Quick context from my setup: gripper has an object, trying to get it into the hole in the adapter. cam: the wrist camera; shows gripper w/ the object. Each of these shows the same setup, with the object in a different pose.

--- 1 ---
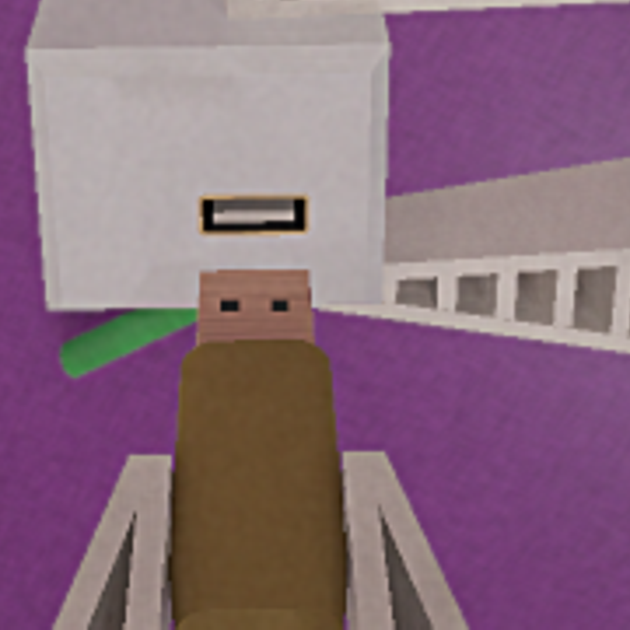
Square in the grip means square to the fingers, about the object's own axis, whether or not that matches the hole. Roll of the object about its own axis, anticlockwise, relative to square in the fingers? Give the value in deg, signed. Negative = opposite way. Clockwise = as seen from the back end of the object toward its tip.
0
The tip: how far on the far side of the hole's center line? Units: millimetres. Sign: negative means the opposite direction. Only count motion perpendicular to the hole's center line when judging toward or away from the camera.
0.0
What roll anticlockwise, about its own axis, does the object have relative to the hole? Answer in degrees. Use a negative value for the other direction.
0
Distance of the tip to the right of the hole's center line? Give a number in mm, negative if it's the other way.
0.0
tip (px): [254, 284]

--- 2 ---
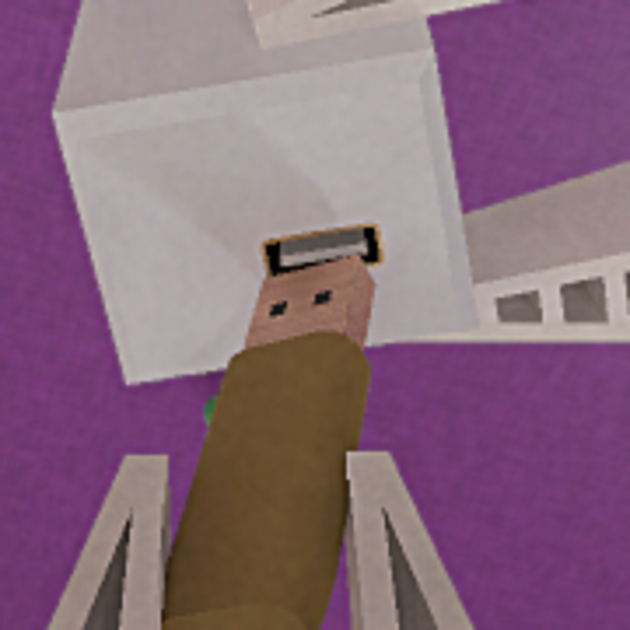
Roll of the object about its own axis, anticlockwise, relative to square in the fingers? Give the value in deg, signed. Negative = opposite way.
27
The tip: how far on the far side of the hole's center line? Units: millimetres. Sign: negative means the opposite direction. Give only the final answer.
1.8
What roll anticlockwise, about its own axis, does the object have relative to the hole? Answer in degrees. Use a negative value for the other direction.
17
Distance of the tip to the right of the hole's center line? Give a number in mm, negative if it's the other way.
-0.7
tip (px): [319, 281]

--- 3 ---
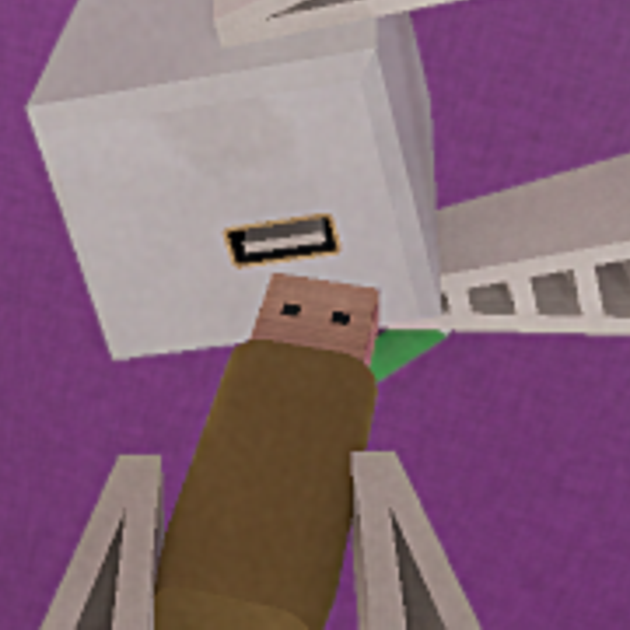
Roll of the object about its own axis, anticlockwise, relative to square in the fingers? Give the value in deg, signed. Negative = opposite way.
0
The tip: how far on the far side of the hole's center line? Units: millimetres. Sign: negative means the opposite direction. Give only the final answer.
-0.6
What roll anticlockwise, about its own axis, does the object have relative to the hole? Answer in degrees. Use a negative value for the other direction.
-14
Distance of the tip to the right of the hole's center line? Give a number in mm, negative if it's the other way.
5.5
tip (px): [325, 296]

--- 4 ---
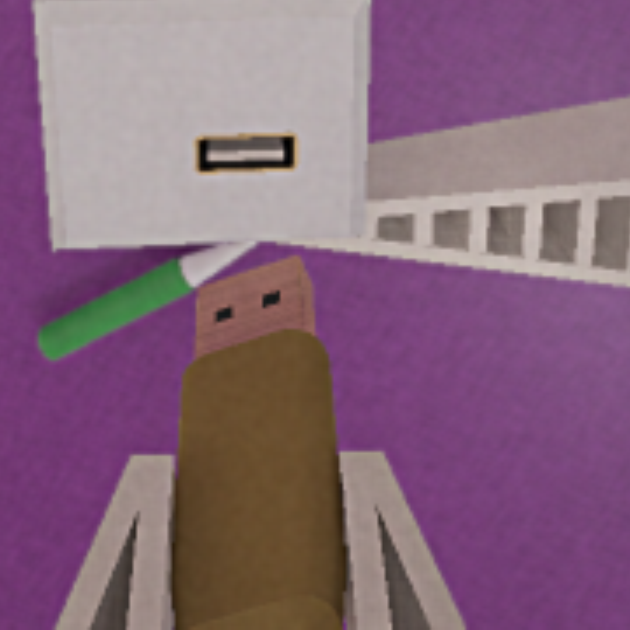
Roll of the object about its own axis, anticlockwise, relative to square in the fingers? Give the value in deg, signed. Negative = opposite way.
21
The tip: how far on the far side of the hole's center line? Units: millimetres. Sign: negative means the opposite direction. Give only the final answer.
0.0
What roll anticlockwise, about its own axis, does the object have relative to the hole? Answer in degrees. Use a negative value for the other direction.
21
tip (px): [254, 284]

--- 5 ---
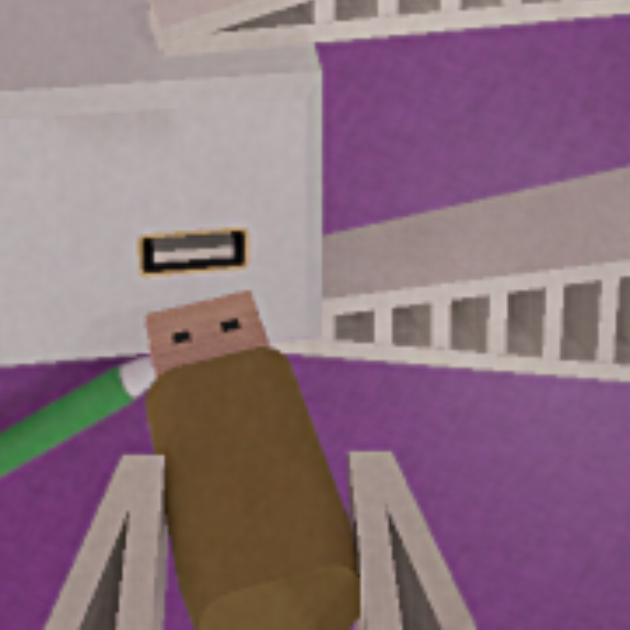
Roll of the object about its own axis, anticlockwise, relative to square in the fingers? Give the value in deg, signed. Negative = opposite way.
6
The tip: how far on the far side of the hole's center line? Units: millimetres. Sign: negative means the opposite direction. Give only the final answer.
0.1
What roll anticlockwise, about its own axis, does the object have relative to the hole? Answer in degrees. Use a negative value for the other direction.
5
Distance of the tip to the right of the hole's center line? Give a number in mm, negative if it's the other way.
0.0
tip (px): [200, 318]

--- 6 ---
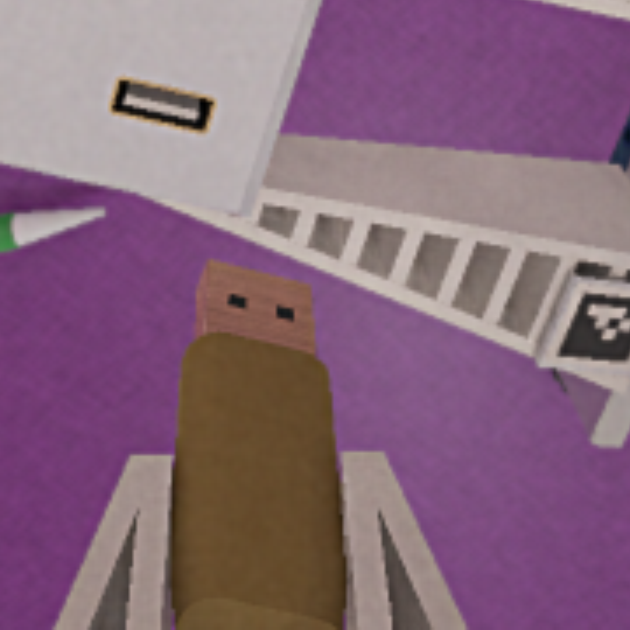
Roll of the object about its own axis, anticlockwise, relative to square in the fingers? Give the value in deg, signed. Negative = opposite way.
-18
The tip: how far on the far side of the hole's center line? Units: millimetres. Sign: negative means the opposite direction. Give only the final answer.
5.6
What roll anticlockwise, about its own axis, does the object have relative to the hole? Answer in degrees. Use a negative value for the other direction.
-2
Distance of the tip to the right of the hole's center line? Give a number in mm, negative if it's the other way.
11.7
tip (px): [254, 286]
